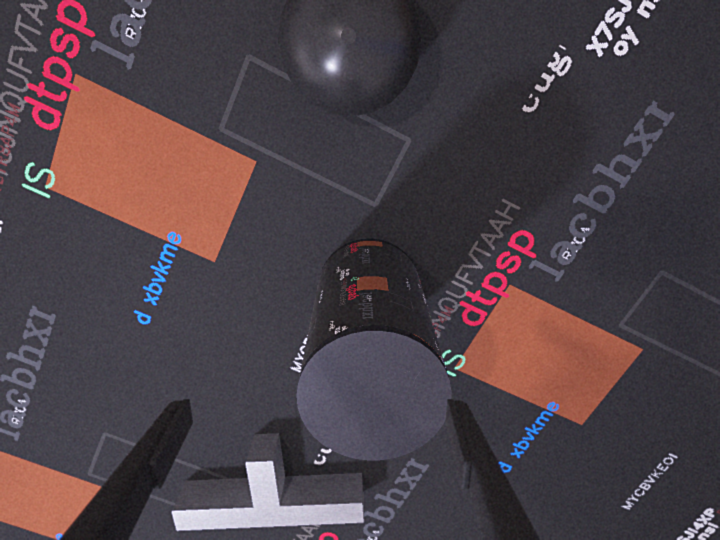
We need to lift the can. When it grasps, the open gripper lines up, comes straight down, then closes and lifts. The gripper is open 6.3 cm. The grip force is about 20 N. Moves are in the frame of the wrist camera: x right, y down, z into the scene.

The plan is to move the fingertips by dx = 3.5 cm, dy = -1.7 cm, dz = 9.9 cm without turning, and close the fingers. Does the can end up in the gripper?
No

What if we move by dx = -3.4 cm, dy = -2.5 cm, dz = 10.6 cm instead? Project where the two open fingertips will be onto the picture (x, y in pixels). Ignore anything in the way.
(196, 290) and (332, 291)

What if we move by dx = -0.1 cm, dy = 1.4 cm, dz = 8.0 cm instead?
(255, 387) and (408, 387)

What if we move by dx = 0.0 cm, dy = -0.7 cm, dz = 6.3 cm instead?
(249, 343) and (416, 343)

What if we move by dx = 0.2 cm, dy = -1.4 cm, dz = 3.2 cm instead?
(234, 335) and (435, 335)
